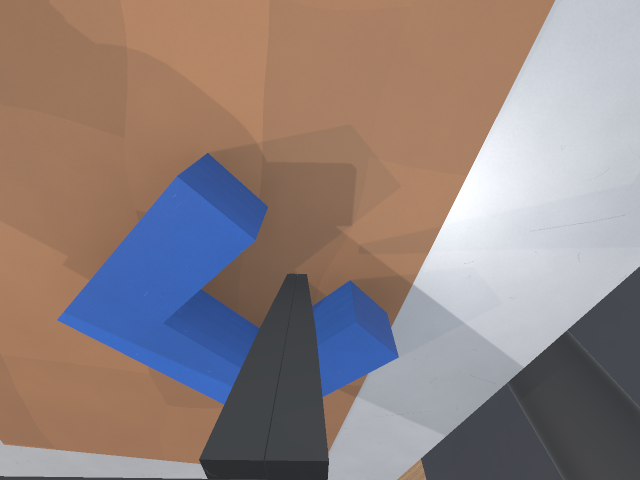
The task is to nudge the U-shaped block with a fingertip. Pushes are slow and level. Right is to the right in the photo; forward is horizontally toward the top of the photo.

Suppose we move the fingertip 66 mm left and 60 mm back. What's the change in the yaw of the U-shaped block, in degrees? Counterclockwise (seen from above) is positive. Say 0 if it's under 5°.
0

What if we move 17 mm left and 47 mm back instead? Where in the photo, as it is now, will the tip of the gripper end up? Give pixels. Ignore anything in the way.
(267, 353)
